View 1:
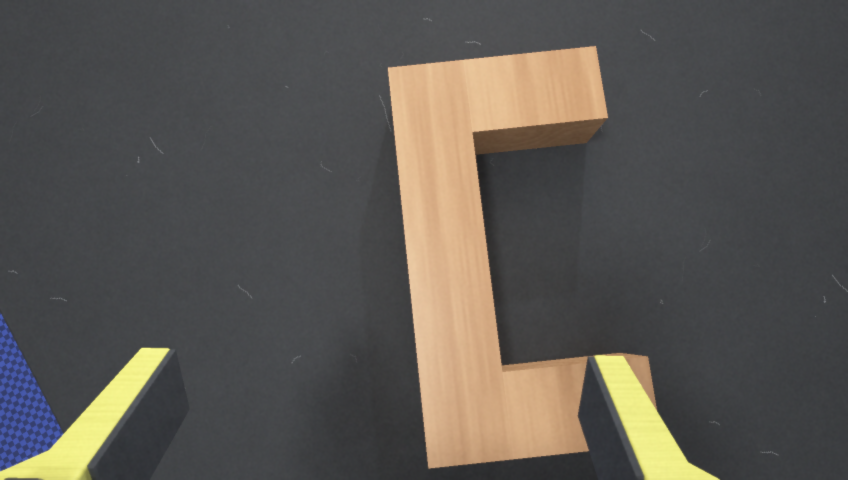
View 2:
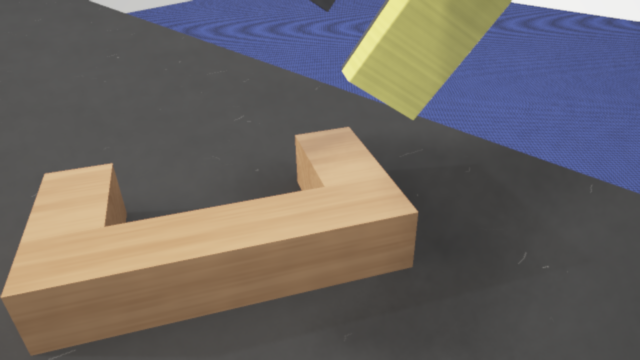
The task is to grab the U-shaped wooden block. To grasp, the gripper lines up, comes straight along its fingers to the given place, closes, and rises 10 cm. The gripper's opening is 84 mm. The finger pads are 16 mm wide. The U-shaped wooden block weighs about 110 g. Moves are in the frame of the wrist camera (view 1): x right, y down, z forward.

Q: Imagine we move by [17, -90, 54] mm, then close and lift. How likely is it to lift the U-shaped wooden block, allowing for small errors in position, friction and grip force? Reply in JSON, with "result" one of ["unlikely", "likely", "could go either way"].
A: {"result": "unlikely"}

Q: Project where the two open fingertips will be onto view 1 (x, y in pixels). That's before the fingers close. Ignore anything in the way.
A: [316, 44] and [587, 46]

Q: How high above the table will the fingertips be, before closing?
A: 61 mm

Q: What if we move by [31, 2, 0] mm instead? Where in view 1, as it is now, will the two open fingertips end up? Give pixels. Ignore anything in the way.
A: [329, 388] and [729, 395]

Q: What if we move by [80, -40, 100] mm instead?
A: [497, 214] and [710, 217]
